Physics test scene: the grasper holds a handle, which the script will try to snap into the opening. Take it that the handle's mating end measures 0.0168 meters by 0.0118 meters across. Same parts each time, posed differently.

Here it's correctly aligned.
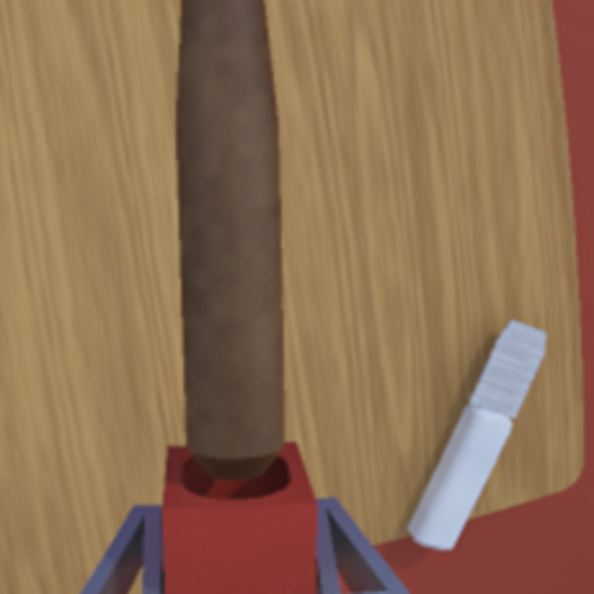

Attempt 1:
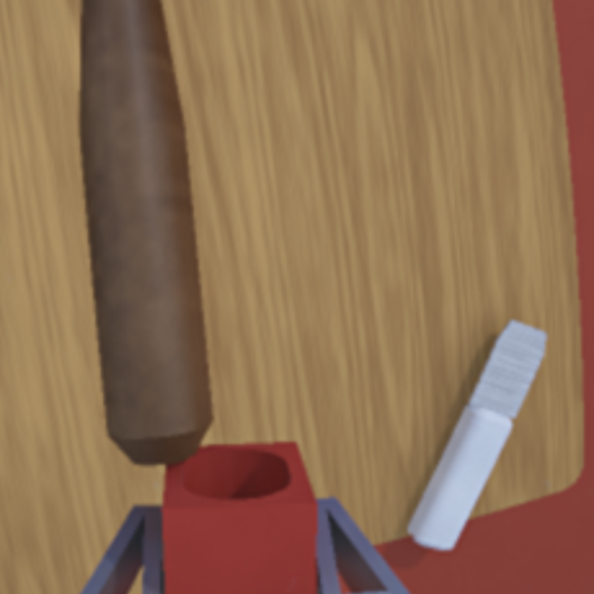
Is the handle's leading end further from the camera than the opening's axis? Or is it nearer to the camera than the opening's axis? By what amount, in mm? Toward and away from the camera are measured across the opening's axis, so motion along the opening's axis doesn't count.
4 mm further
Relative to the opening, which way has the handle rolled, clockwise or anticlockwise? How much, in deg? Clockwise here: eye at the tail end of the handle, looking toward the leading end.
17° clockwise
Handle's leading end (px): (164, 457)
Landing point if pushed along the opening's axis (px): (164, 464)

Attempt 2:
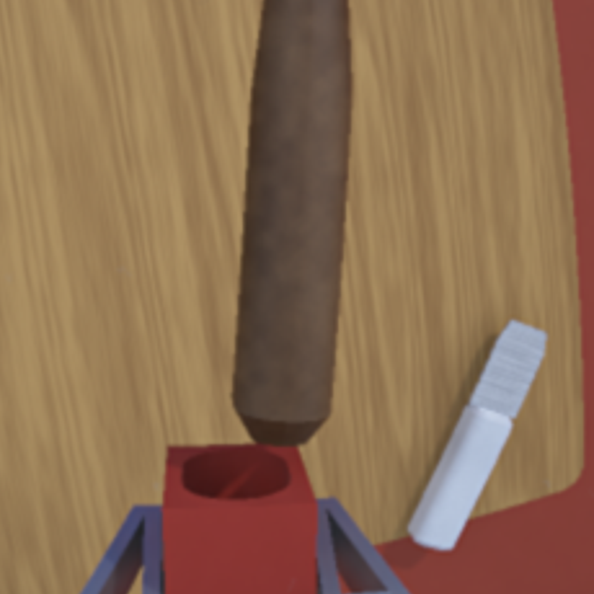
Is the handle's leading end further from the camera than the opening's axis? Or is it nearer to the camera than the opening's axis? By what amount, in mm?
2 mm further
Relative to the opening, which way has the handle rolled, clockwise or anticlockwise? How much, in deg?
0°
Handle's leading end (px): (278, 435)
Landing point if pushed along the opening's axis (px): (278, 467)

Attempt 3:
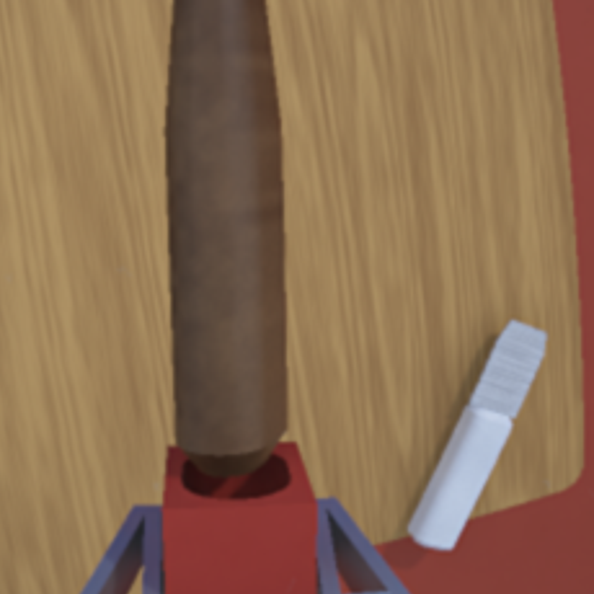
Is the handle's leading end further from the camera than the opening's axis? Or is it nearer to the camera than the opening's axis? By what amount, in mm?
3 mm further
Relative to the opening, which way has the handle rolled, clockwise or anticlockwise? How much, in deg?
28° clockwise
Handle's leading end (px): (233, 463)
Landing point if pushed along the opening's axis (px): (233, 464)

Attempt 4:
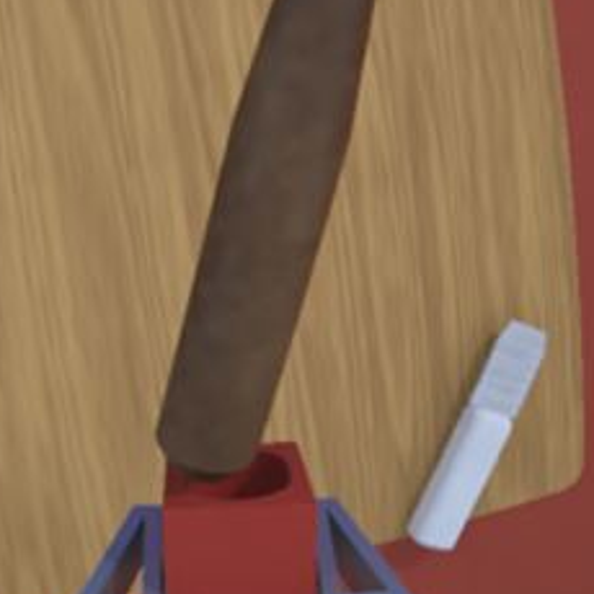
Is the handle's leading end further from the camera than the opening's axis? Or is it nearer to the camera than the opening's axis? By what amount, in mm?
2 mm nearer
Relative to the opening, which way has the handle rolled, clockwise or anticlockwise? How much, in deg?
14° clockwise
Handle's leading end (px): (202, 459)
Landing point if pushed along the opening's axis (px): (203, 479)

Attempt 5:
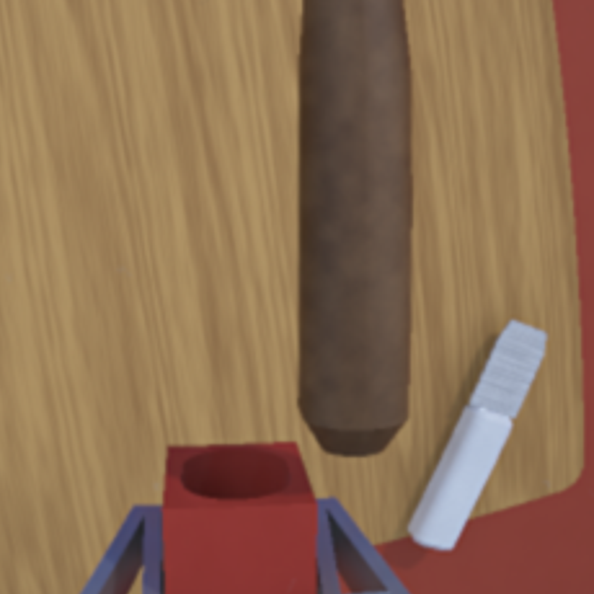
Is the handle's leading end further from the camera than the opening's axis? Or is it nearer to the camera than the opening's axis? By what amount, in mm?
8 mm nearer
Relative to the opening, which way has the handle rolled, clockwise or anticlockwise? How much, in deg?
1° clockwise
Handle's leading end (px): (351, 444)
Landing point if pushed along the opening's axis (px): (350, 493)

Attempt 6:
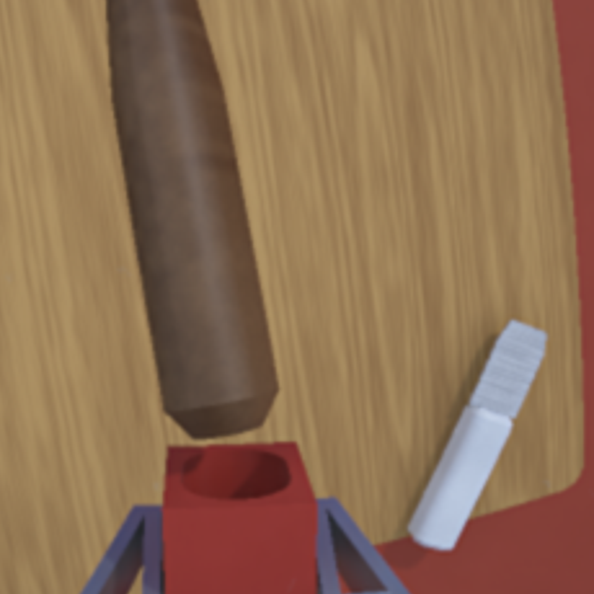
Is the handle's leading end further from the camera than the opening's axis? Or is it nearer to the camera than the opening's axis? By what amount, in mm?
2 mm nearer
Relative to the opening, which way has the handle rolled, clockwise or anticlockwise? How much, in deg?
26° clockwise
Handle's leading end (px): (228, 432)
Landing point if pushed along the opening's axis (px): (229, 478)

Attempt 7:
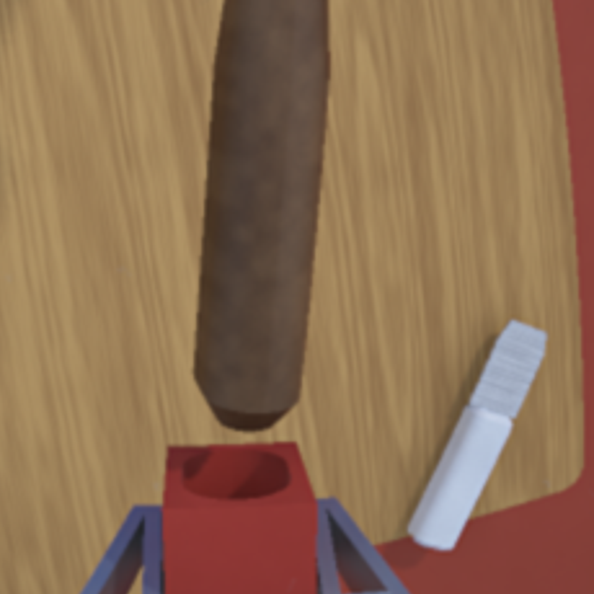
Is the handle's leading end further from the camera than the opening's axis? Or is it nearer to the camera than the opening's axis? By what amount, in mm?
1 mm further
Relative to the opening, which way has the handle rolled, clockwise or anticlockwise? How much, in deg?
11° anticlockwise
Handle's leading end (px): (242, 414)
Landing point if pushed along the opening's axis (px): (243, 468)
